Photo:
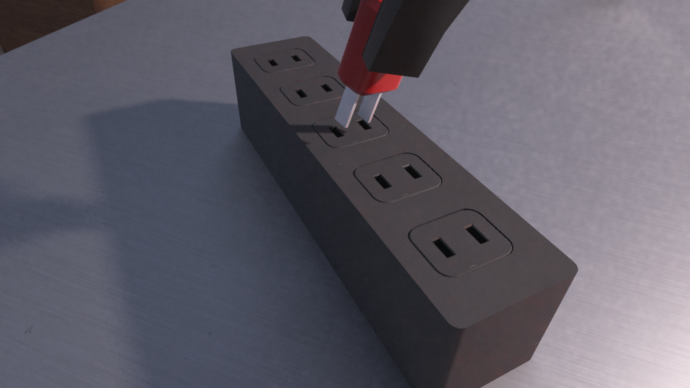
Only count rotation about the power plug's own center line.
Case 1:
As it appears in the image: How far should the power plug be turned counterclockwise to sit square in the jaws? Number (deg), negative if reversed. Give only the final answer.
-26
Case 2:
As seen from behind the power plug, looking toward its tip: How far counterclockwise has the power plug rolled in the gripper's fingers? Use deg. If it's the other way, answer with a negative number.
26
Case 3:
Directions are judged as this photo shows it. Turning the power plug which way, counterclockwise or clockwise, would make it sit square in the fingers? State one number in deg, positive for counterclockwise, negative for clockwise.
-26
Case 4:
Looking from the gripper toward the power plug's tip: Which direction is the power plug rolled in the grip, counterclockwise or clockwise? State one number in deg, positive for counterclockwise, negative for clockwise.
26
